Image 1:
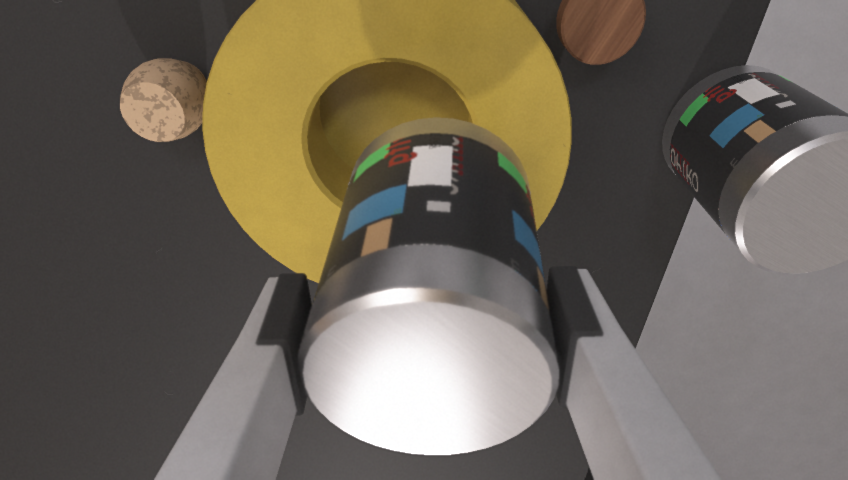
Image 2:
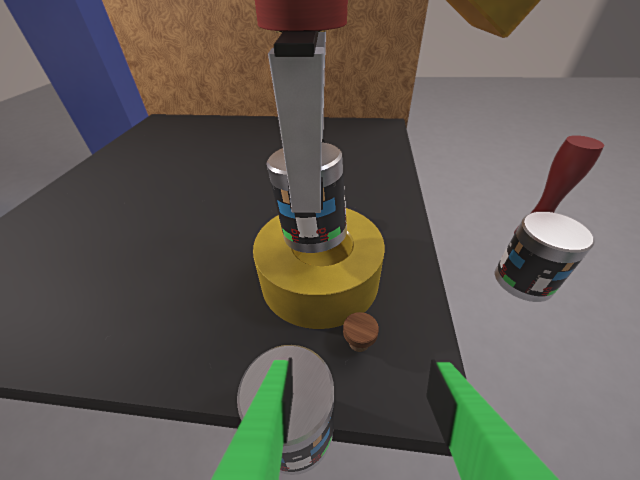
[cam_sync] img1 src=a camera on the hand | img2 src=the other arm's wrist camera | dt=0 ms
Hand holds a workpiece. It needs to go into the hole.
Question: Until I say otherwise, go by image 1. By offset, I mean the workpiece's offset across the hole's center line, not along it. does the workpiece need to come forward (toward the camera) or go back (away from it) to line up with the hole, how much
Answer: forward, 5.3 mm
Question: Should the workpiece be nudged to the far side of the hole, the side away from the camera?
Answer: No
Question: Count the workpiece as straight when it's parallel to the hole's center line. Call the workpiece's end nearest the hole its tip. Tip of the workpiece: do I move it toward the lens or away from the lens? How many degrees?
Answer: Away from the lens, 5°
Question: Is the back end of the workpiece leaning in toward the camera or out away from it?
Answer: away
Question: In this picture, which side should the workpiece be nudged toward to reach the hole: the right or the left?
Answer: It should be nudged toward the left.
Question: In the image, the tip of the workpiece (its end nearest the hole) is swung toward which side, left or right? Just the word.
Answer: right
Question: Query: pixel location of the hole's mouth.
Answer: (391, 148)
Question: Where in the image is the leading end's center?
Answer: (439, 197)
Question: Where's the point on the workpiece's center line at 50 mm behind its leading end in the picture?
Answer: (432, 292)
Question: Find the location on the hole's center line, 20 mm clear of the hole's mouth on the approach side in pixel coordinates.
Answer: (389, 170)
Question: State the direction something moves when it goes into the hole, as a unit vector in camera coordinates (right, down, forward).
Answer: [-0.02, -0.56, 0.83]
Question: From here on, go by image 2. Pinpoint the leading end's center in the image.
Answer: (315, 233)
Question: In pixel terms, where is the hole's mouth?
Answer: (322, 243)
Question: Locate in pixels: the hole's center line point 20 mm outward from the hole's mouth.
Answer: (321, 229)
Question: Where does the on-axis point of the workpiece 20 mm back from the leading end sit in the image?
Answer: (313, 217)
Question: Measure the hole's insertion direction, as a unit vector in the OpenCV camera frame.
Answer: [0.02, 0.74, 0.67]
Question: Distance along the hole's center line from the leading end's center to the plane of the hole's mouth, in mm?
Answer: 30.1 mm
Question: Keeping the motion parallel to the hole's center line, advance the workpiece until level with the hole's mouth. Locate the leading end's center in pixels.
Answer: (316, 254)
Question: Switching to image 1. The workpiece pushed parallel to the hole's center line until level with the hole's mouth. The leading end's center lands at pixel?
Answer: (436, 161)
